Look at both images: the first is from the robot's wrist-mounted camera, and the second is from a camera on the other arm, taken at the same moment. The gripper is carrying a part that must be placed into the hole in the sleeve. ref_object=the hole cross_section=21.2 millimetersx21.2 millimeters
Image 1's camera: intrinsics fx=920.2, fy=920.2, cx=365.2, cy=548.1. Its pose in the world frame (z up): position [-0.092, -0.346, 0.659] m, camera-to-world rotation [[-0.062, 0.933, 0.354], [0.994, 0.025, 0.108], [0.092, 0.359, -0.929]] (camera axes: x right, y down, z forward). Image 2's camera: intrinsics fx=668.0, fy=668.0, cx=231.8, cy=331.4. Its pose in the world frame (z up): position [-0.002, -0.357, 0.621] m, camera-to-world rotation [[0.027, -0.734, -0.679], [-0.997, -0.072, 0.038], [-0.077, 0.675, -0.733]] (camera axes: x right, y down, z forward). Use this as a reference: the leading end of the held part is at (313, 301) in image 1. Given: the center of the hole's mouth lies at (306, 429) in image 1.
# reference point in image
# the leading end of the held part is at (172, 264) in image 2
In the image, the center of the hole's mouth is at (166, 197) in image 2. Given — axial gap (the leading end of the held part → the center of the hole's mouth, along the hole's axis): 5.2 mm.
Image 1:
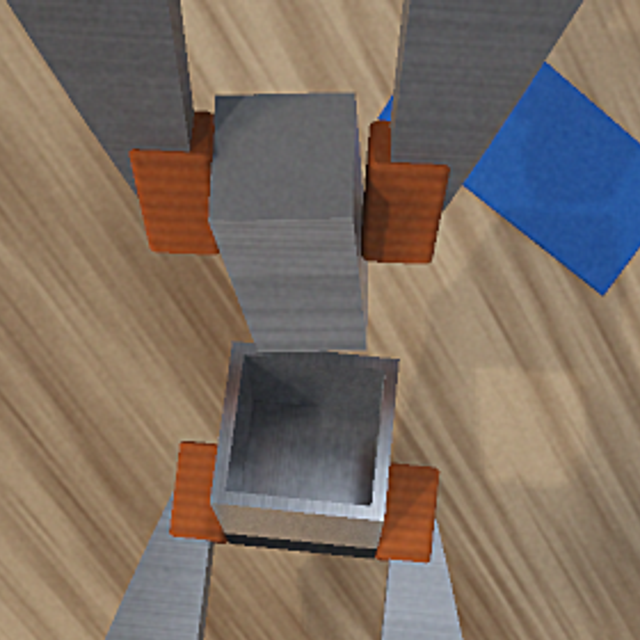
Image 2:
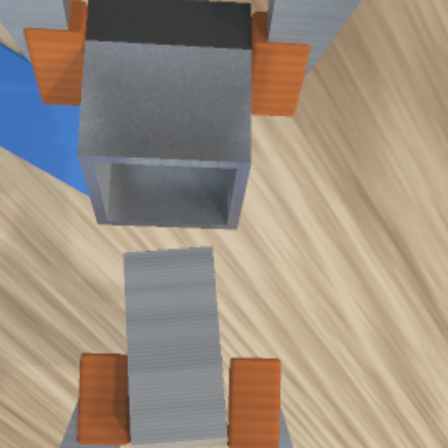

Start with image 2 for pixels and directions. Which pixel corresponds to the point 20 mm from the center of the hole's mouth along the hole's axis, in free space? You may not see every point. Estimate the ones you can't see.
(162, 315)
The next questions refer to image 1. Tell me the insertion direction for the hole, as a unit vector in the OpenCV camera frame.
[-0.04, 0.21, 0.98]
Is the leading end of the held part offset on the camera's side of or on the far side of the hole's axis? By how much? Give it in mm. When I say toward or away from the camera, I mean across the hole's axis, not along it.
Far side, 17.7 mm
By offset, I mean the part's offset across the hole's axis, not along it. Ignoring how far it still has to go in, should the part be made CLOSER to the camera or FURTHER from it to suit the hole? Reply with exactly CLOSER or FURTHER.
CLOSER
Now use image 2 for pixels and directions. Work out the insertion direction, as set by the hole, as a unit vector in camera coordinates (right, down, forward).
[0.01, -0.97, 0.24]
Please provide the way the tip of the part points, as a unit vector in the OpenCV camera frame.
[-0.08, -0.97, 0.24]
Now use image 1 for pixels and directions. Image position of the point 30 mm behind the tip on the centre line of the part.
(286, 174)
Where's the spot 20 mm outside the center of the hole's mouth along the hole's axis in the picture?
(303, 375)
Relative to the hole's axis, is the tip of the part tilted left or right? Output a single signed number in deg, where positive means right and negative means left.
5
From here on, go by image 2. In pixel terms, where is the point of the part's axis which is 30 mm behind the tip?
(181, 425)
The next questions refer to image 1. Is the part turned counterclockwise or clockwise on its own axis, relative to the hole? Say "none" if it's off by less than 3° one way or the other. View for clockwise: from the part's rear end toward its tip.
Counterclockwise
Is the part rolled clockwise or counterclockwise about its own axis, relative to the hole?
Counterclockwise
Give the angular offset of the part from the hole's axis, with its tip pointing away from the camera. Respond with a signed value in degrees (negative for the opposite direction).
0
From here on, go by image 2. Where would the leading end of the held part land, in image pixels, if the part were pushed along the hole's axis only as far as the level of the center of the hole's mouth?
(173, 238)
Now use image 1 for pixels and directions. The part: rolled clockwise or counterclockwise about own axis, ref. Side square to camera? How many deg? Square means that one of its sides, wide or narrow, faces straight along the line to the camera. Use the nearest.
Clockwise, 12°
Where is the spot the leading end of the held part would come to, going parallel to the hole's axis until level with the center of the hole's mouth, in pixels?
(314, 317)
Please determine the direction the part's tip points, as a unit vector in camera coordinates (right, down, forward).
[0.05, 0.22, 0.98]
